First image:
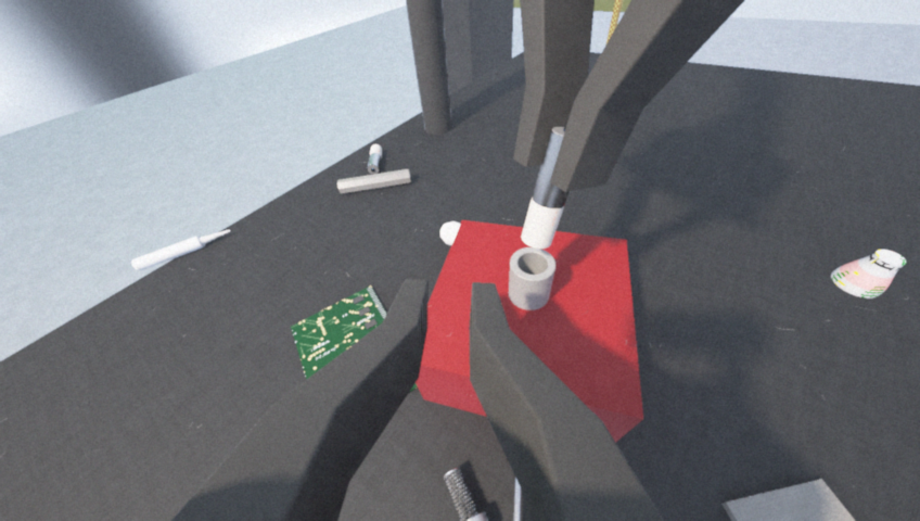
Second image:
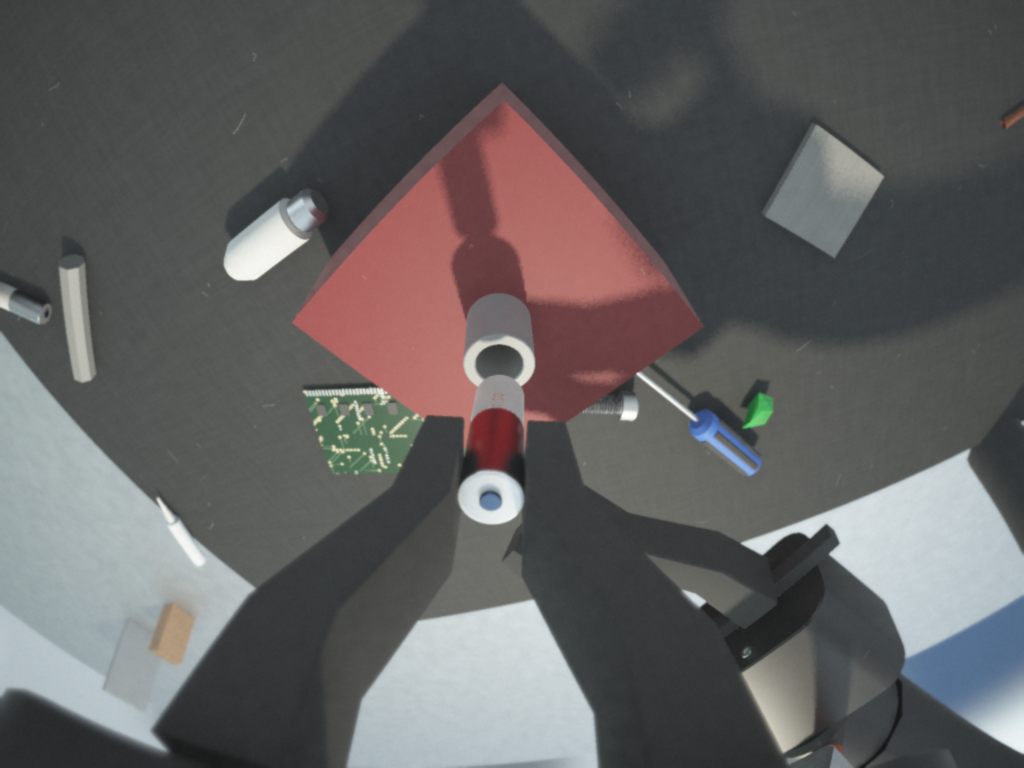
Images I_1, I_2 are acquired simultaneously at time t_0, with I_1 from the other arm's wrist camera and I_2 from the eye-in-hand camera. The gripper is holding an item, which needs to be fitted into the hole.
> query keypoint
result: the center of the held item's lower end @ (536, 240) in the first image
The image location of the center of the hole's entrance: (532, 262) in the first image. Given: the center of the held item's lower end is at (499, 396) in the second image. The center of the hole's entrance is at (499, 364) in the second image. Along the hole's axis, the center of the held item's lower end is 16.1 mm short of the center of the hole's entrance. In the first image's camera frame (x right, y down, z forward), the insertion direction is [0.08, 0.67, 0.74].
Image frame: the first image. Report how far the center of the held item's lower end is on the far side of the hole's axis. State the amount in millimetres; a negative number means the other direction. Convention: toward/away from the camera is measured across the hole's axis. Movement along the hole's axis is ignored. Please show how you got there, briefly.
The first image: leading end at (536, 240), hole at (532, 262)
The second image: leading end at (499, 396), hole at (499, 364)
Let g be the gap along the axis, d the offset away from the first image's camera, and s the offset to the right in the first image
s ≈ 0.2 mm
In the first image it looks 10.9 mm out along the axis: 0.67 g + 0.74 d = 10.9
In the second image it looks 9.3 mm out along the axis: 0.59 g - 0.57 d - 0.57 s = 9.3
Solving: g = 16.1 mm, d = 0.2 mm
=> 0.2
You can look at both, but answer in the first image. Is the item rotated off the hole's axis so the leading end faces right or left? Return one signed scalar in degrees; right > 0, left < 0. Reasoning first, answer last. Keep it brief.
Leading end at (536, 240)
20 mm back along its center line: (547, 202)
If it were straight, that would be at (540, 206)
The difference has a component of 6.5 px right
At about 2.37 px/mm, that's 6.5 / 2.37 = 2.7 mm
Its tail end leans asin(2.7 / 20) = 8° that way, so its leading end points left
=> -8
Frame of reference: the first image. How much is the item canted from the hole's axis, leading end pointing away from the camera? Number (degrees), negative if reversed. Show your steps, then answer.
If it were straight, the item would be seen about 46° from end-on
It's seen about 58° from end-on
Its tail end leans 58 - 46 = 12° away from the camera, so its leading end points towards the camera
=> -12
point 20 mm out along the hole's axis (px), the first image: (536, 234)
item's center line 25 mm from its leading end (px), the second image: (495, 439)
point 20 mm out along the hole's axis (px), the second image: (499, 405)
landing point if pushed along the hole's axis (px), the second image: (499, 364)
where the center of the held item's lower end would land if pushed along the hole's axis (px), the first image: (533, 262)
